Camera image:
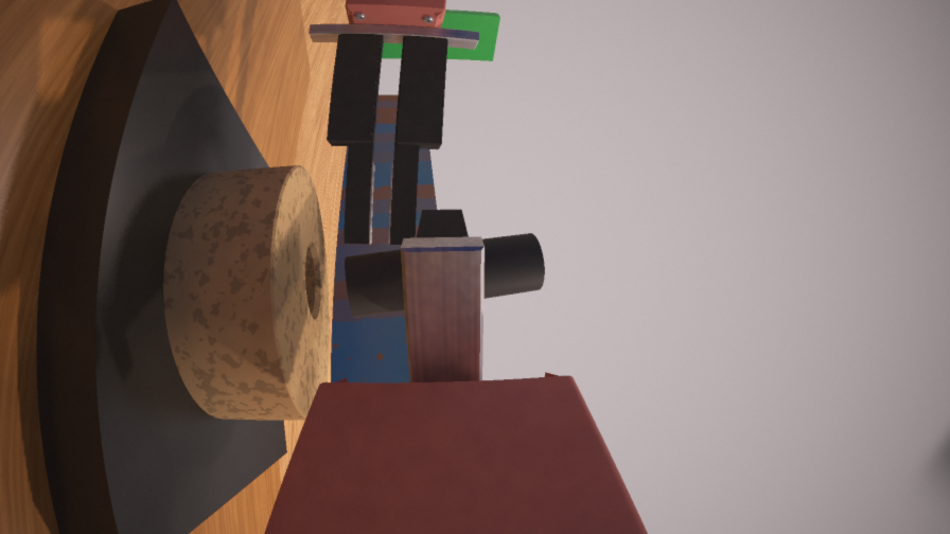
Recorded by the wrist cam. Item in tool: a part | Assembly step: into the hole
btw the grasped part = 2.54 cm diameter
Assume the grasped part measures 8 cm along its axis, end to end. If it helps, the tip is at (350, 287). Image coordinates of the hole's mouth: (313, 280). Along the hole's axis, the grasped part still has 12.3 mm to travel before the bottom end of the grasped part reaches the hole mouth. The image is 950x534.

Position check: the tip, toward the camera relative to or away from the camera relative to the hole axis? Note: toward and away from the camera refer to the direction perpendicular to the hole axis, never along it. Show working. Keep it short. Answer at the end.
Tip at (350, 287), hole at (313, 280)
Gap along the axis ≈ 12.3 mm
Pushed straight in, it lands at (321, 288)
Its miss has a component of 7.1 px away from the camera
Scale that way ≈ 0.46 px/mm
Offset = 7.1 / 0.46 = 15.4 mm
=> away

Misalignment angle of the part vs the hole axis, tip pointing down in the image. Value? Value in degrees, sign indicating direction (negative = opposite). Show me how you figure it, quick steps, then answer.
Tip at (350, 287)
50 mm back along its center line: (468, 270)
If it were straight, that would be at (469, 281)
The difference has a component of 10.9 px up in the image
At about 2.37 px/mm, that's 10.9 / 2.37 = 4.6 mm
Its back end leans asin(4.6 / 50) = 5° that way, so its tip points down in the image
=> 5
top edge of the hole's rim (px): (312, 246)
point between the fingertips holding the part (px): (443, 269)
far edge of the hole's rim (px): (319, 280)
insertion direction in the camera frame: [-0.98, 0.04, -0.19]
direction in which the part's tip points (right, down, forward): [-0.97, 0.13, -0.20]
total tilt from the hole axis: 5°
